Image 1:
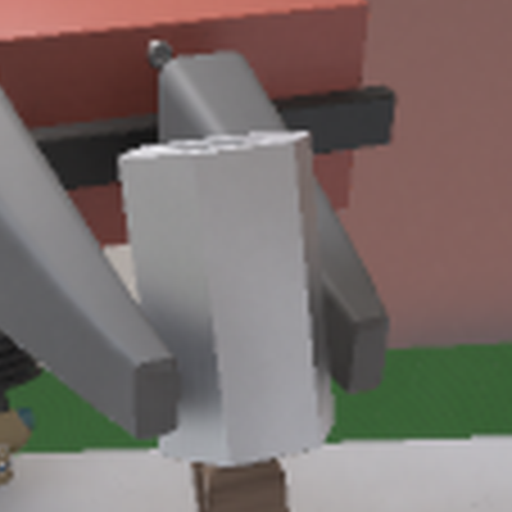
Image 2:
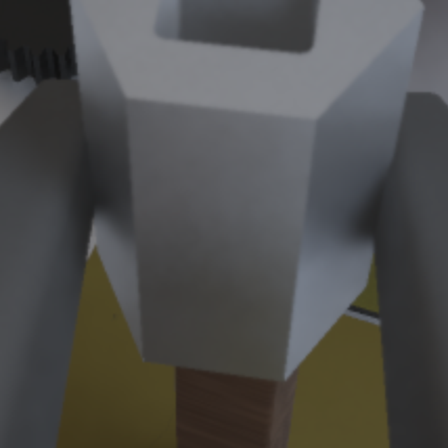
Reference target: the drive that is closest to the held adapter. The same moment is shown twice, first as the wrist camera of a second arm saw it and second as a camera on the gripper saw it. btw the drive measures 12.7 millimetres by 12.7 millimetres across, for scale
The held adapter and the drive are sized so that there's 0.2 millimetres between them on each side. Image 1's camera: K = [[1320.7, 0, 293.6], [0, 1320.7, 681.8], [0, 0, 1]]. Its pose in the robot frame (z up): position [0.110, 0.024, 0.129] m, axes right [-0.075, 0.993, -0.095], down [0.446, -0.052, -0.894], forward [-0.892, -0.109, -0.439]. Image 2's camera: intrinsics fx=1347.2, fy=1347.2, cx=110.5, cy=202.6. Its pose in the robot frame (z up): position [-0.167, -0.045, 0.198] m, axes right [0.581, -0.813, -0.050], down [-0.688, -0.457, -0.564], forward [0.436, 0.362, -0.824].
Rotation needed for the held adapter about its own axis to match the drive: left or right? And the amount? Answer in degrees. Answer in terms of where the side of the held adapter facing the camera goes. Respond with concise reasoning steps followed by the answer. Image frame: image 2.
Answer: Across its lower end, its midline runs from (105, 252) to (357, 286)
Matched to the drive, that would run from (113, 231) to (352, 309)
So it's rolled about 12° right
=> 12 degrees left
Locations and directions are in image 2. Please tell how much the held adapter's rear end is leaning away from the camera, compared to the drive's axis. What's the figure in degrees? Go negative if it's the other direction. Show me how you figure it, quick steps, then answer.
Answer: If it were straight, the held adapter would be seen about 32° from end-on
It's seen about 32° from end-on
Its rear end leans 32 - 32 = 0°
=> 0
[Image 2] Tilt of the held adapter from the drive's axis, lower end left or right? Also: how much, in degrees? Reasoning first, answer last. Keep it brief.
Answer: Lower end at (229, 269)
30 mm back along its center line: (237, 99)
If it were straight, that would be at (237, 99)
The difference has a component of 0.0 px left
At about 10.84 px/mm, that's 0.0 / 10.84 = 0.0 mm
Its rear end leans asin(0.0 / 30) = 0° that way
=> 0 degrees
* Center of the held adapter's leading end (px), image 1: (249, 440)
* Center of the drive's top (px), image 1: (241, 457)
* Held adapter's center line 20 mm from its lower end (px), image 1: (235, 315)
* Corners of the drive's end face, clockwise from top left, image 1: (206, 452), (268, 444), (277, 461), (212, 470)
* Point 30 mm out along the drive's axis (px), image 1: (219, 267)
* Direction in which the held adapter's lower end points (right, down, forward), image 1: [0.09, 0.89, 0.44]
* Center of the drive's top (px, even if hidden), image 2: (244, 283)
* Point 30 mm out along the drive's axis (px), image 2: (254, 118)
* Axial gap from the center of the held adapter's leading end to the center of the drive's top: 2.6 mm
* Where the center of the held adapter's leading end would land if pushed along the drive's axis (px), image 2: (229, 281)
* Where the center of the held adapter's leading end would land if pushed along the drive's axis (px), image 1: (250, 455)
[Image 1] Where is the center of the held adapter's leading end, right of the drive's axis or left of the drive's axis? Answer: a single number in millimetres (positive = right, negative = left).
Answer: 1.6
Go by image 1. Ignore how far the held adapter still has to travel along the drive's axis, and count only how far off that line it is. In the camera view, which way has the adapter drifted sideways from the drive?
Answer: To the right
